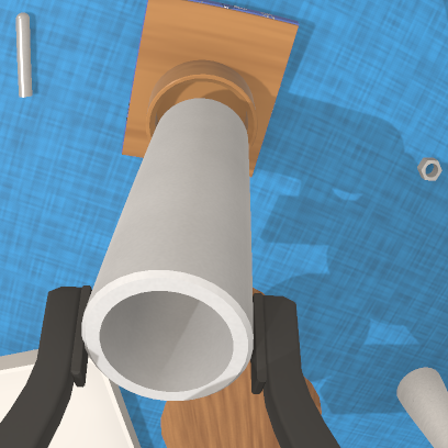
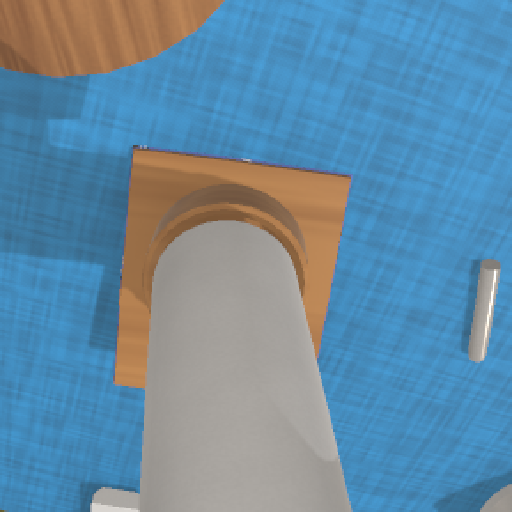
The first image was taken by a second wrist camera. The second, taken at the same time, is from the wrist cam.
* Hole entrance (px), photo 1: [201, 126]
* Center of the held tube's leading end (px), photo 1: [200, 143]
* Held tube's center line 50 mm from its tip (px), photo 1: [189, 205]
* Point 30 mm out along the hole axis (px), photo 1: [202, 165]
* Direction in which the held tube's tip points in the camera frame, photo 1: [0.06, -0.62, 0.79]
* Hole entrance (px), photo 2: [225, 284]
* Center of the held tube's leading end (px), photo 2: [224, 286]
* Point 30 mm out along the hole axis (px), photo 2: [220, 336]
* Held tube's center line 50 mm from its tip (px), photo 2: [235, 409]
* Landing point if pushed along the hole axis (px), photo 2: [226, 273]
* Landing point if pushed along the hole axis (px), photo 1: [200, 133]

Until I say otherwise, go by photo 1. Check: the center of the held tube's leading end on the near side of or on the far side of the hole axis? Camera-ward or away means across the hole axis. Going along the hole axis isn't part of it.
Far side

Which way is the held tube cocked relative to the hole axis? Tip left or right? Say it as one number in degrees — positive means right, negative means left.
4

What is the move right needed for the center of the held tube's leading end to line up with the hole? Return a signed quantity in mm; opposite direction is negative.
0.4

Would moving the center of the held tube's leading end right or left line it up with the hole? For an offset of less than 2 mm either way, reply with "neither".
neither

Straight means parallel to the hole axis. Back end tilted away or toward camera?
toward

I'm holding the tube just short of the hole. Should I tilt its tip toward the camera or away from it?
Toward the camera.

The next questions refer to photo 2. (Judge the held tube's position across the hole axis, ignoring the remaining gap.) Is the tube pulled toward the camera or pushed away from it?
pulled

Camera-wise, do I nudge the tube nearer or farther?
farther
